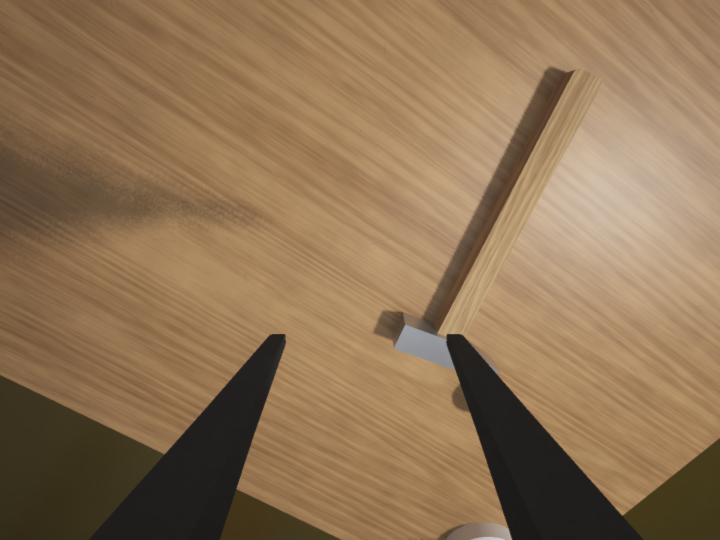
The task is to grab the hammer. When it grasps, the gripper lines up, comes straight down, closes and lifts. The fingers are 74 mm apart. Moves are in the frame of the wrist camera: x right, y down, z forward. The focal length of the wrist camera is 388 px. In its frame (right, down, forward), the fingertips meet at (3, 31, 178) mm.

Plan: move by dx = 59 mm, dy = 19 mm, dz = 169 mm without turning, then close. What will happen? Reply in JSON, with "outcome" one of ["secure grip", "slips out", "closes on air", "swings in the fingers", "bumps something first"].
{"outcome": "secure grip"}

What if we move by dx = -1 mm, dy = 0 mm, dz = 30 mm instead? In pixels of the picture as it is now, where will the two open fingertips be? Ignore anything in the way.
(294, 328) and (432, 328)

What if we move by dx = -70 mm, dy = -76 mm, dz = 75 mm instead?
(200, 202) and (313, 202)

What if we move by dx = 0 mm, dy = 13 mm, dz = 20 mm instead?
(293, 356) and (437, 356)

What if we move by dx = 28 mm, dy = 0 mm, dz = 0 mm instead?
(346, 338) and (507, 338)
